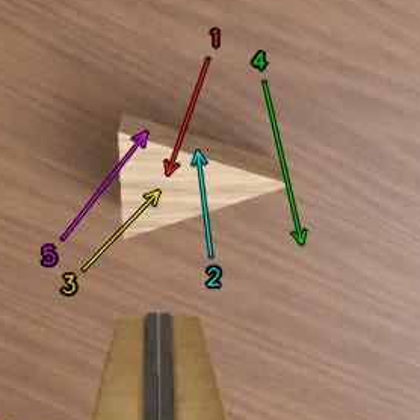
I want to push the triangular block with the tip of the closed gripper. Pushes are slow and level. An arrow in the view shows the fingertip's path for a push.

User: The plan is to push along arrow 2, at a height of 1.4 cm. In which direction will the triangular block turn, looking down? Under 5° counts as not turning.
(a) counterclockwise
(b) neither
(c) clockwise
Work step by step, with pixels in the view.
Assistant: The push goes from [211, 256] to [197, 151].
In the view, it goes mostly up.
The center of mass is at [176, 174].
The push's line passes right of the center of mass.
Pushing up, right of the center of mass, turns it counterclockwise.
Answer: a
